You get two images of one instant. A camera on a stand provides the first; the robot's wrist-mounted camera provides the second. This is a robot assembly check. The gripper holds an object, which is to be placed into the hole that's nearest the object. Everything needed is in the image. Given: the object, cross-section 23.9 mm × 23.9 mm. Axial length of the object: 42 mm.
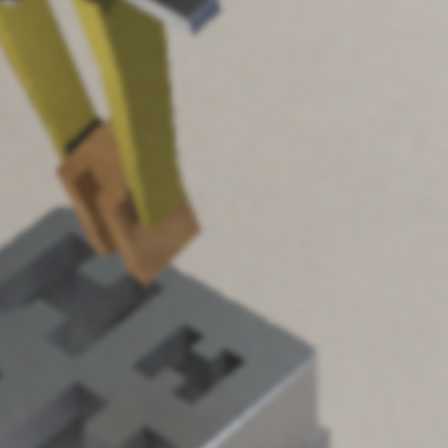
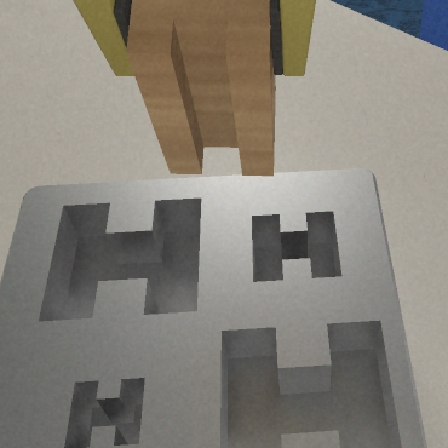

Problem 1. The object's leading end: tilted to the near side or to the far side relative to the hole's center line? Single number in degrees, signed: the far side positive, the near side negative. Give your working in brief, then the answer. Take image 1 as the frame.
Leading end at (146, 238)
30 mm back along its center line: (122, 184)
If it were straight, that would be at (141, 163)
The difference has a component of 15.6 px to the near side
At about 2.21 px/mm, that's 15.6 / 2.21 = 7.1 mm
Its rear end leans asin(7.1 / 30) = 14° that way, so its leading end points to the far side
Answer: 14

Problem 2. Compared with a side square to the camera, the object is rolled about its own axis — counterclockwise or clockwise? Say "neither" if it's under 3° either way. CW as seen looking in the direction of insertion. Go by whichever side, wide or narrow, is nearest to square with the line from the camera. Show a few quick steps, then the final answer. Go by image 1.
Across its leading end, its midline runs from (119, 265) to (173, 211)
Square to the camera, that would run from (110, 254) to (183, 222)
So it's rolled about 26° counterclockwise
Answer: counterclockwise

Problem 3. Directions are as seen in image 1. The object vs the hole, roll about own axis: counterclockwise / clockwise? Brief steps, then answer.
Across its leading end, its midline runs from (119, 265) to (173, 211)
Matched to the hole, that would run from (121, 267) to (171, 210)
So it's rolled about 4° clockwise
Answer: clockwise

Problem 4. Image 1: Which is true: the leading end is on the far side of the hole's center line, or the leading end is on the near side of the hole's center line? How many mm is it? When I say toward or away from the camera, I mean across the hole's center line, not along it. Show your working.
Image 1: leading end at (146, 238), hole at (188, 363)
Image 2: leading end at (224, 130), hole at (295, 245)
Let g be the gap along the axis, d the offset away from image 1's camera, and s the offset to the right in image 1
s ≈ -10.4 mm
In image 1 it looks 38.2 mm out along the axis: 0.7 g + 0.72 d + 0.01 s = 38.2
In image 2 it looks -15.8 mm across the axis (right is positive): -0.72 d + 0.7 s = -15.8
Solving: g = 42.5 mm, d = 11.8 mm
Answer: far side, 11.8 mm

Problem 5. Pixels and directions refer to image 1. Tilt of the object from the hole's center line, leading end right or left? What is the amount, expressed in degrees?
right, 11°

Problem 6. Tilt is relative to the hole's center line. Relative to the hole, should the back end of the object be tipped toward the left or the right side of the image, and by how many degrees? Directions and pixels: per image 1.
Toward the right side, 11 degrees
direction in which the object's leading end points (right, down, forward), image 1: [0.37, 0.56, 0.74]
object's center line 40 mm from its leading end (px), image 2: (203, 5)
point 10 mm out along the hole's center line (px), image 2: (294, 222)
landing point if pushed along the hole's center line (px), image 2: (241, 244)
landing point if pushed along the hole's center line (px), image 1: (153, 338)
